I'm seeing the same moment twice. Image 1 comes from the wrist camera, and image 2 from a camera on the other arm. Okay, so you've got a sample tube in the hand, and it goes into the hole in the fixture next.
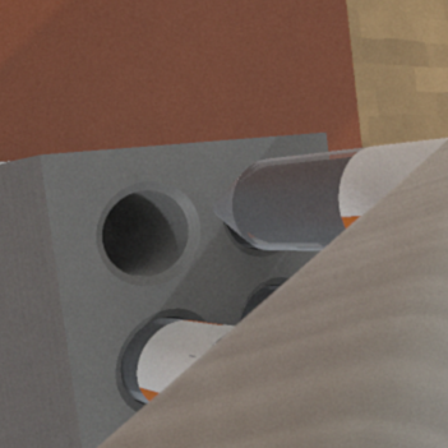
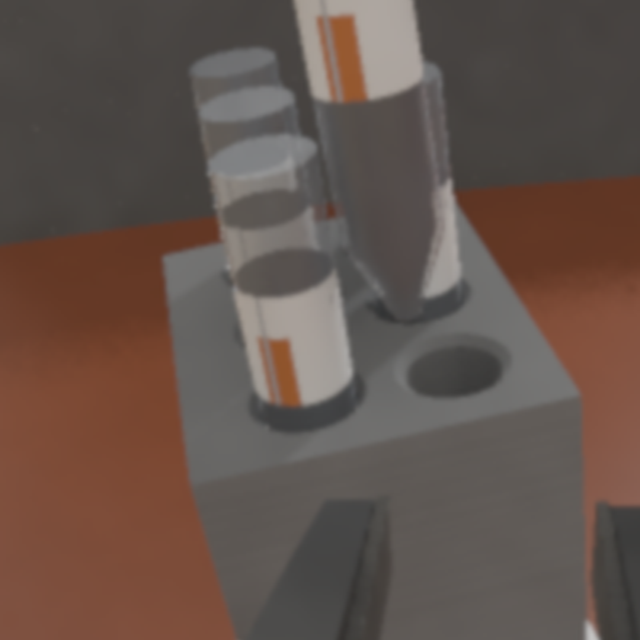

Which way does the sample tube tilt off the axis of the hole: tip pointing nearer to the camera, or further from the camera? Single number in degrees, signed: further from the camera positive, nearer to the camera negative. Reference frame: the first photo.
-2
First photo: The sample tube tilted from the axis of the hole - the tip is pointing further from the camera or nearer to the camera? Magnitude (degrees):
2° nearer
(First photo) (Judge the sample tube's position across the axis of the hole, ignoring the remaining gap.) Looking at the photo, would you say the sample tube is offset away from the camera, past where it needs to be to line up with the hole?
Yes
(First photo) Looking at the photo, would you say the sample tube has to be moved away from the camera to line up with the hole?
No
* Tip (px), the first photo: (222,206)
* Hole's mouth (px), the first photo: (151,233)
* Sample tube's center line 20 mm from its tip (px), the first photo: (280,203)
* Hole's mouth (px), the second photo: (452,364)
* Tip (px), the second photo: (407,314)
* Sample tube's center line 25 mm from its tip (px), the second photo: (387,197)
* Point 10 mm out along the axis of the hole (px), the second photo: (448,322)
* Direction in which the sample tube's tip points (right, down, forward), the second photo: [0.11, 0.80, 0.59]
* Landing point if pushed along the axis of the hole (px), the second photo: (416,384)
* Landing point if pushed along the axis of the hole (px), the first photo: (184,209)
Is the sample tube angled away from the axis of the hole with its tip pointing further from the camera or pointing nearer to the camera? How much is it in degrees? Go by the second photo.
0°
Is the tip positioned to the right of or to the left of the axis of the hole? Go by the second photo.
Left
